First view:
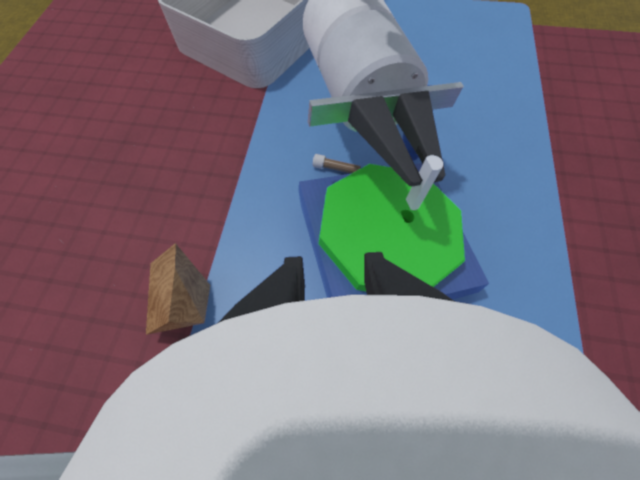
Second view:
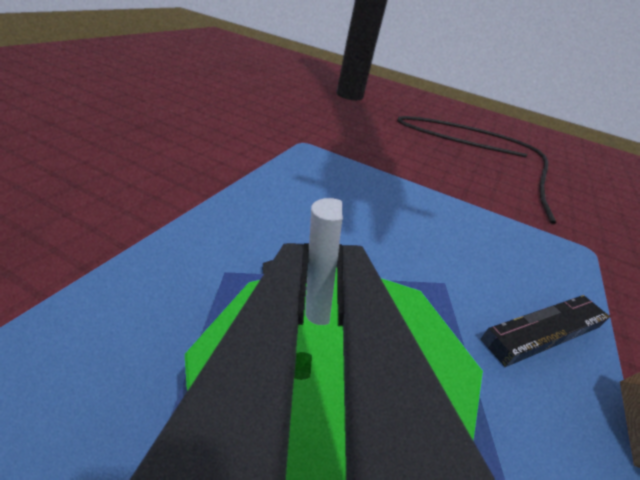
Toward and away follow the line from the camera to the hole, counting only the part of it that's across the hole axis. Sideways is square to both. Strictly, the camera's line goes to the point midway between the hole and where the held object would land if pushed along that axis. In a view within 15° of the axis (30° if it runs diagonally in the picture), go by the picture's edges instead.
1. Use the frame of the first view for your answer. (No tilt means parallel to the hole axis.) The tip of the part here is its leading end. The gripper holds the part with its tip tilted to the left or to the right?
The tip is tilted to the right.

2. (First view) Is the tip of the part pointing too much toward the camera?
No

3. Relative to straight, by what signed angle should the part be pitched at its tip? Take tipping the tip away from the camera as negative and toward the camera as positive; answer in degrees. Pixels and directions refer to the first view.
+2°

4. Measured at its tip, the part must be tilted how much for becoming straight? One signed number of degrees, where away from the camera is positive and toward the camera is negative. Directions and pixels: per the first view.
-2°

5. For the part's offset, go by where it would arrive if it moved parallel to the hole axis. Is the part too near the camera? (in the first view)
Yes

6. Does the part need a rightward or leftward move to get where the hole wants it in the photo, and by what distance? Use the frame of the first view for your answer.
Rightward, 1 mm

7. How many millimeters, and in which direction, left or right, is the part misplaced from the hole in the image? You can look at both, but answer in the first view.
1 mm, left

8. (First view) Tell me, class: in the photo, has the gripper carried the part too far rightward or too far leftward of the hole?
It has carried it too far leftward.
